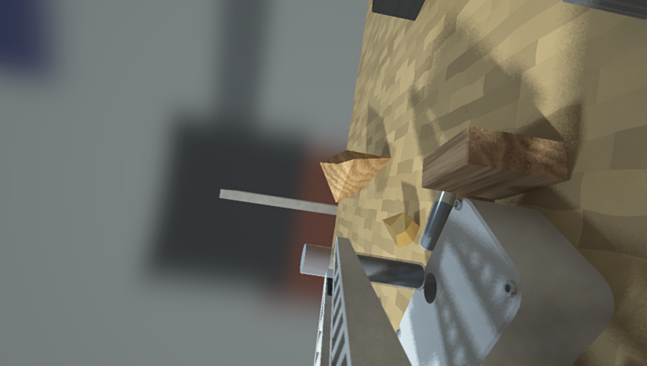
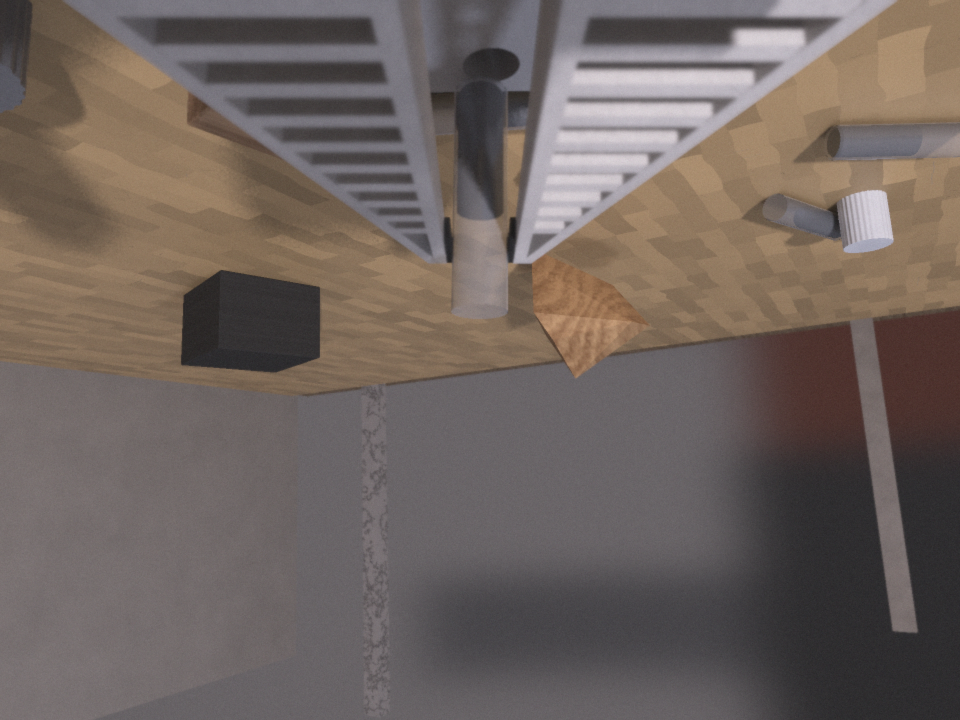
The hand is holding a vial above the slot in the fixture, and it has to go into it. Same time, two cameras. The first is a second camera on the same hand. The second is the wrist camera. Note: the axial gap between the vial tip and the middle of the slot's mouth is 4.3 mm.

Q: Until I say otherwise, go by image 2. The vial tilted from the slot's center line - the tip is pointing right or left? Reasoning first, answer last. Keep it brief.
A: Tip at (481, 90)
50 mm back along its center line: (479, 274)
If it were straight, that would be at (489, 275)
The difference has a component of 9.2 px left
At about 4.05 px/mm, that's 9.2 / 4.05 = 2.3 mm
Its back end leans asin(2.3 / 50) = 3° that way, so its tip points right
So: Right
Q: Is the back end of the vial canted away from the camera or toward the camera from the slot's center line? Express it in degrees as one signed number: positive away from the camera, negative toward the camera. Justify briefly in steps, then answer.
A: Tip at (481, 90)
50 mm back along its center line: (479, 274)
If it were straight, that would be at (489, 275)
The difference has a component of 1.3 px toward the camera
At about 1.22 px/mm, that's 1.3 / 1.22 = 1.1 mm
Its back end leans asin(1.1 / 50) = 1° that way, so its tip points away from the camera
So: -1
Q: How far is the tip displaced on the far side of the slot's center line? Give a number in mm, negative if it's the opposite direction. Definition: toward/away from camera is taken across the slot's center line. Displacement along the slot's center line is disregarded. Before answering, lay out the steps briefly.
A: Image 2: tip at (481, 90), slot at (491, 65)
Image 1: tip at (421, 276), slot at (429, 288)
Let g be the gap along the axis, d the offset away from image 2's camera, and s the offset to the right in image 2
s ≈ -2.9 mm
In image 2 it looks 5.7 mm out along the axis: 0.84 g + 0.55 d = 5.7
In image 1 it looks -4.8 mm across the axis (down is positive): -0.66 d + 0.76 s = -4.8
Solving: g = 4.2 mm, d = 3.9 mm
So: +3.9
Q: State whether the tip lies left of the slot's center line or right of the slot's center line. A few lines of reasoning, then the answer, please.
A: Tip at (481, 90), slot at (491, 65)
Gap along the axis ≈ 4.3 mm
Pushed straight in, it lands at (480, 75)
Its miss has a component of 11.1 px left
Scale that way ≈ 3.87 px/mm
Offset = 11.1 / 3.87 = 2.9 mm
So: Left
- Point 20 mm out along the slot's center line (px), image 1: (390, 282)
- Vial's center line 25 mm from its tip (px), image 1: (372, 269)
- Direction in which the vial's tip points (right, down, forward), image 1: [0.97, 0.18, 0.13]
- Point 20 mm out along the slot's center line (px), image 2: (494, 138)
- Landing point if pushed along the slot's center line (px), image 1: (429, 277)
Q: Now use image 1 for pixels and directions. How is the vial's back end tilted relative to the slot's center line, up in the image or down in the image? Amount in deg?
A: 1 degree up
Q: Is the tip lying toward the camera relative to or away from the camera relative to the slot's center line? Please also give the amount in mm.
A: 1.2 mm away
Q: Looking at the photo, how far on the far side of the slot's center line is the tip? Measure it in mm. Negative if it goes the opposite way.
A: +1.2
